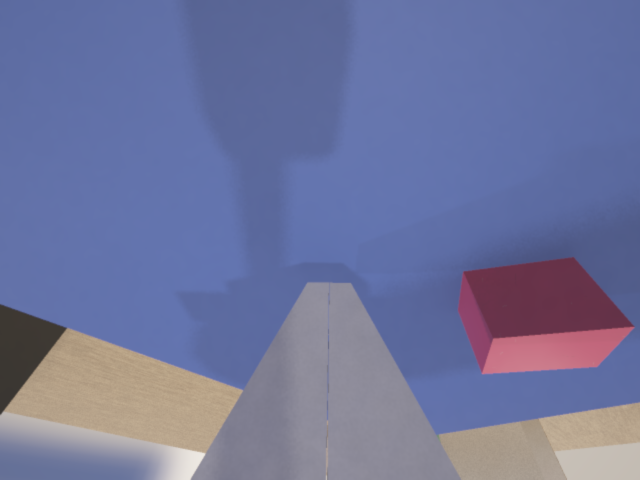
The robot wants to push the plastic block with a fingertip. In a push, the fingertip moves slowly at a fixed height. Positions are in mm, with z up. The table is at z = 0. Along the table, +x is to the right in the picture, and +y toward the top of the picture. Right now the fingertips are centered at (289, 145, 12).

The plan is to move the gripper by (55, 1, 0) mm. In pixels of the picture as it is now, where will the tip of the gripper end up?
(488, 296)

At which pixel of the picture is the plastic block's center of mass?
(526, 316)

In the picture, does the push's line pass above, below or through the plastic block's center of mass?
Above it

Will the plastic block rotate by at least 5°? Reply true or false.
true

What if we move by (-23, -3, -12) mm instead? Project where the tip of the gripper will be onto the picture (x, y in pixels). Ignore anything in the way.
(269, 272)
